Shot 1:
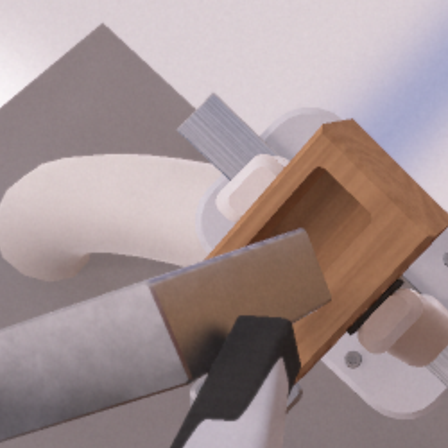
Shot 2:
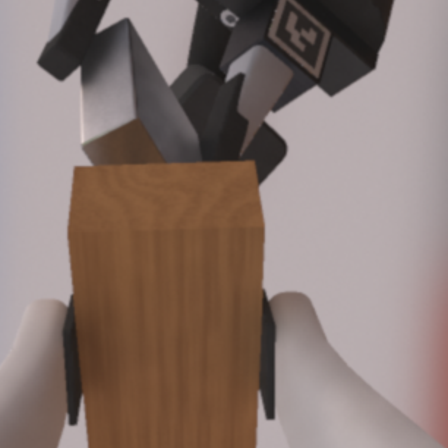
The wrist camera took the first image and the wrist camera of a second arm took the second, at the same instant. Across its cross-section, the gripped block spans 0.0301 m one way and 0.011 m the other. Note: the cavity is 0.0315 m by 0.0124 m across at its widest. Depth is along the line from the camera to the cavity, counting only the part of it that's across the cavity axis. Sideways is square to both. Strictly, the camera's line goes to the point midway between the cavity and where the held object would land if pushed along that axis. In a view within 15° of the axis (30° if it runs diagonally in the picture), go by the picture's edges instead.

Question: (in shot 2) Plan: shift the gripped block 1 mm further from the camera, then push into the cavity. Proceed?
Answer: No. Swing the gripped block's back end 3° to the right, pivoting on its leading end. Twist it 27° anticlockwise, as seen from its back end. Then make that move, and slide it straight in.
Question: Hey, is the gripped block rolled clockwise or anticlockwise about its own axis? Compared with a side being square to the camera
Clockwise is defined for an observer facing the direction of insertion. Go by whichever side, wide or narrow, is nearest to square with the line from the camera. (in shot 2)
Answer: clockwise
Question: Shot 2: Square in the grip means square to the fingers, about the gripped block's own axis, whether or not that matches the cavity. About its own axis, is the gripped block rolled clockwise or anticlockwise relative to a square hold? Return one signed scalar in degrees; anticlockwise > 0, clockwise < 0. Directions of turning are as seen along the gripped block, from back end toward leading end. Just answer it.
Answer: 21
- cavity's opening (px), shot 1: (286, 257)
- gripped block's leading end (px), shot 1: (225, 294)
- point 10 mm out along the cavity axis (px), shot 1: (264, 269)
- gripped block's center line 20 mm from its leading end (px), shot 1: (152, 326)
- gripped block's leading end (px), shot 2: (151, 199)
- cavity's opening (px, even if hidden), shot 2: (150, 288)
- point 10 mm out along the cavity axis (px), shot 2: (150, 250)
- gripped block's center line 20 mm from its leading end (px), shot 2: (146, 142)
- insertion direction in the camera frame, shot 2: [0.01, 0.61, -0.79]
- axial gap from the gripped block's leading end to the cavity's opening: 25 mm
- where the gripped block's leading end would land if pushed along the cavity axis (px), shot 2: (152, 285)
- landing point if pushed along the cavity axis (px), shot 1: (286, 261)
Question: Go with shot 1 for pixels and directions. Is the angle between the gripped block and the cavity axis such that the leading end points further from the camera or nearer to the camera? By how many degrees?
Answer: 1° nearer
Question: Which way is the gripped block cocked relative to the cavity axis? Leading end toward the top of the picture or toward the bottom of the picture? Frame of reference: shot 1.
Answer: down
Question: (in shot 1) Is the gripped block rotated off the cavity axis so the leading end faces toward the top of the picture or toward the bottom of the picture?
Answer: down
